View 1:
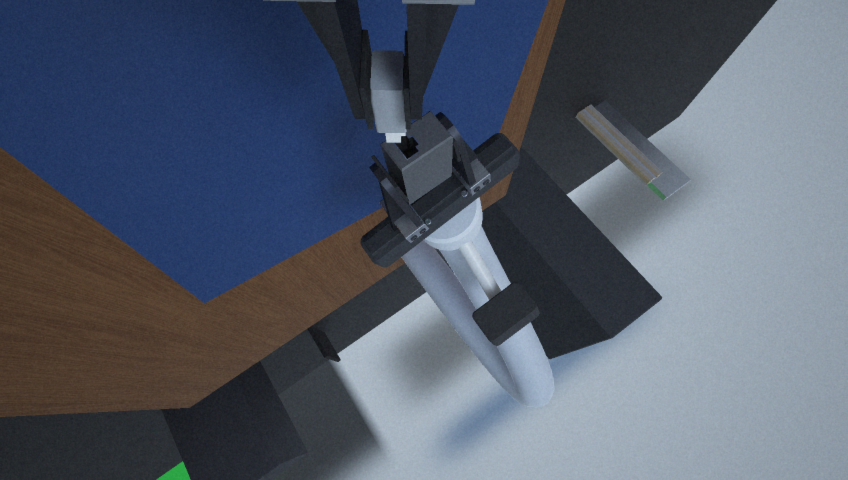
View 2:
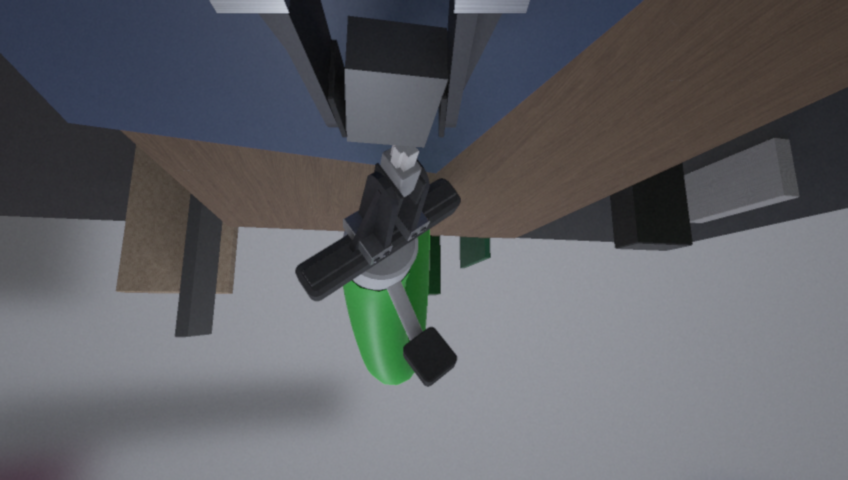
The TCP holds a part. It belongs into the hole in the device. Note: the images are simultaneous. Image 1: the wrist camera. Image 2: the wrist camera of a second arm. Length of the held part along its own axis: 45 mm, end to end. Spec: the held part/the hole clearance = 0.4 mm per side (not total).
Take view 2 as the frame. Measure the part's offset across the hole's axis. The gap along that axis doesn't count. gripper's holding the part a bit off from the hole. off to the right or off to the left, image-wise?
to the right
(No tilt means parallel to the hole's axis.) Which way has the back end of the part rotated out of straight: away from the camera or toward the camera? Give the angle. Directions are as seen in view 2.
Toward the camera, 4°
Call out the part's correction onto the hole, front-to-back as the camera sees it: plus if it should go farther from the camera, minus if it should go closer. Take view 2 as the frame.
-1.6 mm
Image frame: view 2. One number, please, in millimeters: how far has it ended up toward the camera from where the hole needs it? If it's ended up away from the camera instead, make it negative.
-1.6 mm
